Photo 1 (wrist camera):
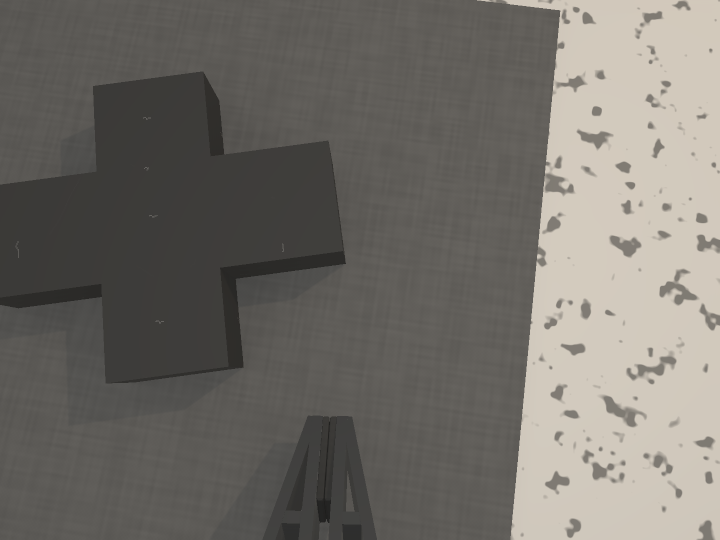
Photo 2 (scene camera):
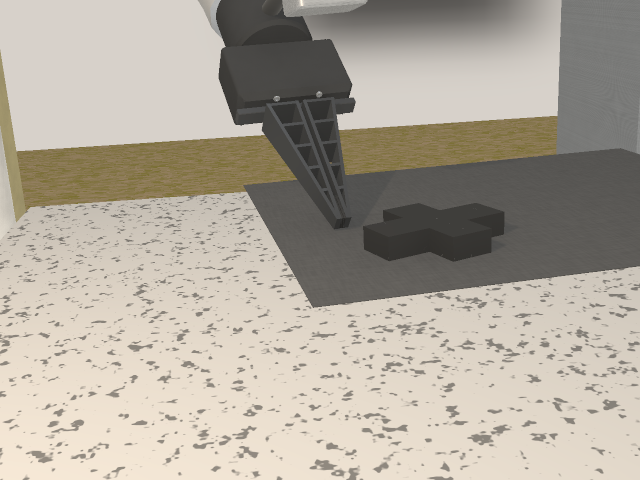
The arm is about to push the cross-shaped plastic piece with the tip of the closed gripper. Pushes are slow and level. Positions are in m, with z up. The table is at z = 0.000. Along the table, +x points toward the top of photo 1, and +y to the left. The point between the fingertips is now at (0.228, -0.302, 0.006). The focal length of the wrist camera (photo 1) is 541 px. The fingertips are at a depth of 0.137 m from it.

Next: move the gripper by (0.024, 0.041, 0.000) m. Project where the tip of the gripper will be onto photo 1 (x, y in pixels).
(175, 333)

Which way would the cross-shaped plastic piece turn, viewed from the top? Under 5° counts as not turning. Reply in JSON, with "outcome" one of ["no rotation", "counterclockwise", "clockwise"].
{"outcome": "clockwise"}
